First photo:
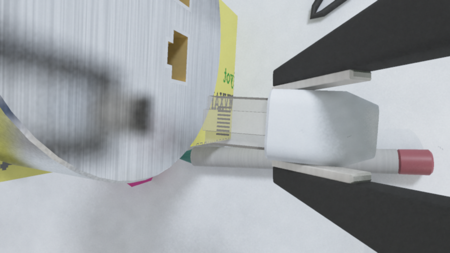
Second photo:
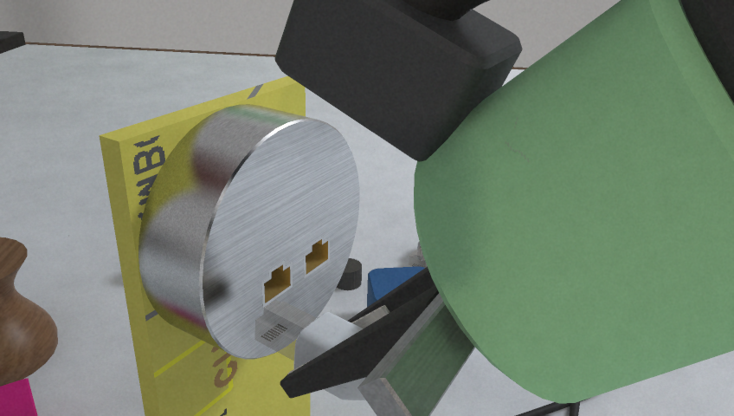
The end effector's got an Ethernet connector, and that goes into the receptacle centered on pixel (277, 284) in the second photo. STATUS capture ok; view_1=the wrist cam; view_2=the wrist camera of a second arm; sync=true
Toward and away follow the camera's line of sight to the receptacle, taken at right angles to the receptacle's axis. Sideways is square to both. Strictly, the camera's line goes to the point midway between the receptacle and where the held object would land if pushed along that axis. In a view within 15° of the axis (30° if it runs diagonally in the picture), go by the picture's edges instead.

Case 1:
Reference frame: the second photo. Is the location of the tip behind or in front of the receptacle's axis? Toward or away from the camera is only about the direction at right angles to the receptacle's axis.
In front

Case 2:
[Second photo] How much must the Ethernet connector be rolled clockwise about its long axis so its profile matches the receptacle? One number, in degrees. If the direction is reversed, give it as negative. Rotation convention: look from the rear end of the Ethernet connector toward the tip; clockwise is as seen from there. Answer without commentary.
-2

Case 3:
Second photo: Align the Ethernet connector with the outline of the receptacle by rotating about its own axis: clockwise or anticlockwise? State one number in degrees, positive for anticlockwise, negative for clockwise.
+2

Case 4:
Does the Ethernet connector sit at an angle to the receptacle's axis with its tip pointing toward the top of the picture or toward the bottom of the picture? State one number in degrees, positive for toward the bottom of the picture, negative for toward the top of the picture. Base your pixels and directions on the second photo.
-3

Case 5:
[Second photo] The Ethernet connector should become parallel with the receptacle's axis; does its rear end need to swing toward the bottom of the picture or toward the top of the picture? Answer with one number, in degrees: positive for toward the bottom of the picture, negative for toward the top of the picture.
-3
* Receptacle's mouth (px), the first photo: [179, 57]
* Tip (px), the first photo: [210, 120]
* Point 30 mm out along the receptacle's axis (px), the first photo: [297, 54]
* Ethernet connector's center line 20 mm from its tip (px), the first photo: [292, 125]
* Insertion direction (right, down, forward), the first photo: [-0.92, -0.07, 0.38]
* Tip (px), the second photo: [268, 319]
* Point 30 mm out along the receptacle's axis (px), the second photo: [359, 318]
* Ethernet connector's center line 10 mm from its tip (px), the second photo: [296, 334]
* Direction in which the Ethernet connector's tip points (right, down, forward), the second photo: [-0.83, -0.32, 0.45]
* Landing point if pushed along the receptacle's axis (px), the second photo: [241, 307]
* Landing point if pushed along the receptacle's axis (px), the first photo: [176, 117]

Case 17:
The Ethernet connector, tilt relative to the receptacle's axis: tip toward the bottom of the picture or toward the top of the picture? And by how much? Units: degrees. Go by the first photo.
1° up

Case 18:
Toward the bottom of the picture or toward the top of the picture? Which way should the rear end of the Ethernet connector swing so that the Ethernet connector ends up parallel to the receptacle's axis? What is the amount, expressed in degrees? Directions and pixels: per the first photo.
1° up

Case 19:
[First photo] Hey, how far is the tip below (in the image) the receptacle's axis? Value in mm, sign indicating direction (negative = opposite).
+15.7

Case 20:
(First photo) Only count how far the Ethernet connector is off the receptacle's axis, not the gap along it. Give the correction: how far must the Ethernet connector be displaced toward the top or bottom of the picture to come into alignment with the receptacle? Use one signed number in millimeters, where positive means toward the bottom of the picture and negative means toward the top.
-15.7 mm
